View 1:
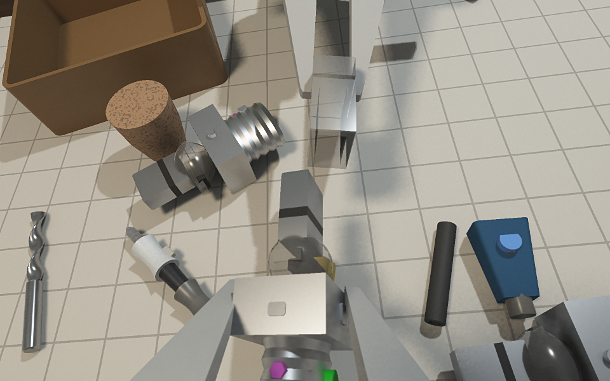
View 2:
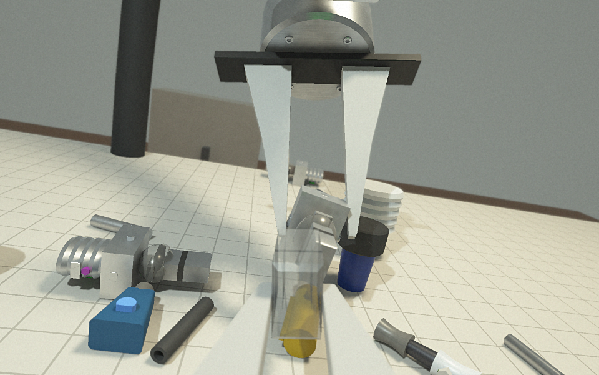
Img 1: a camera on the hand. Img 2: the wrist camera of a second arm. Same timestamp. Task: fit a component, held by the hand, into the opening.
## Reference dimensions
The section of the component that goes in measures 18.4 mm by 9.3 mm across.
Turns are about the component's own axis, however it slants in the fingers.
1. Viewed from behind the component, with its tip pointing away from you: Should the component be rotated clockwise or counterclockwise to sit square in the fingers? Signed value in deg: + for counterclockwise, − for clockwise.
-19
